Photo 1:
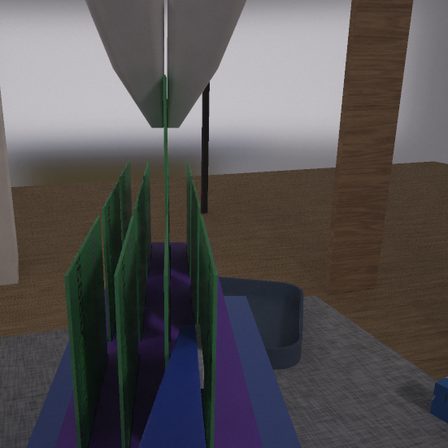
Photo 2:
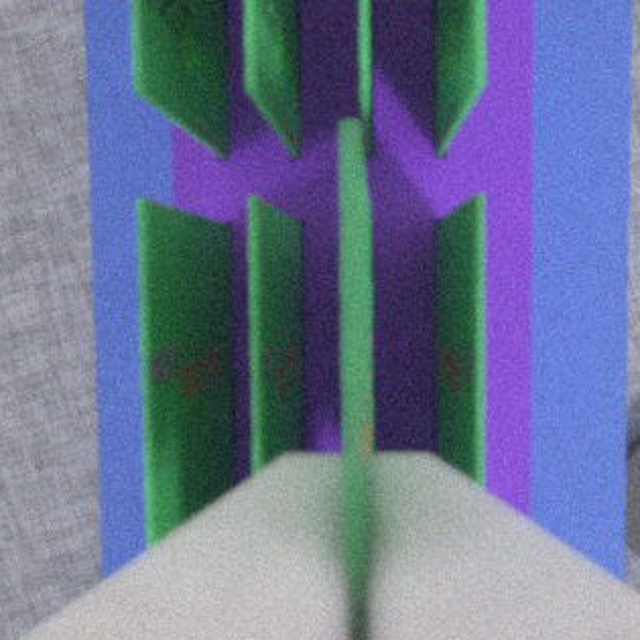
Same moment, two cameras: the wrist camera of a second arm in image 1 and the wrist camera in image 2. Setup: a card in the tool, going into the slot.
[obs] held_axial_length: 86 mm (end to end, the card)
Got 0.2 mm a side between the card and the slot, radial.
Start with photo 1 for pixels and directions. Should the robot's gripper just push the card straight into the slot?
Yes. It's lined up and straight, so push it straight in.
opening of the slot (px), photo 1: [168, 310]
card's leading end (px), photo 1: [168, 289]
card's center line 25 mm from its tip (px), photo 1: [167, 233]
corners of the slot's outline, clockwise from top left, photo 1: [167, 286], [170, 286], [170, 339], [166, 339]
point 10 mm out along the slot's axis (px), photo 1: [168, 288]
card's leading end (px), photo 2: [369, 404]
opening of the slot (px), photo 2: [369, 395]
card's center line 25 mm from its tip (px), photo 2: [367, 435]
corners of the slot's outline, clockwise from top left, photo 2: [363, 228], [372, 228], [375, 558], [367, 558]
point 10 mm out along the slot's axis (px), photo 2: [369, 405]
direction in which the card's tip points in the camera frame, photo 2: [0.05, -0.08, 1.00]
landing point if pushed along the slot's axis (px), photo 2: [369, 395]
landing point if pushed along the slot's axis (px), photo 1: [168, 309]
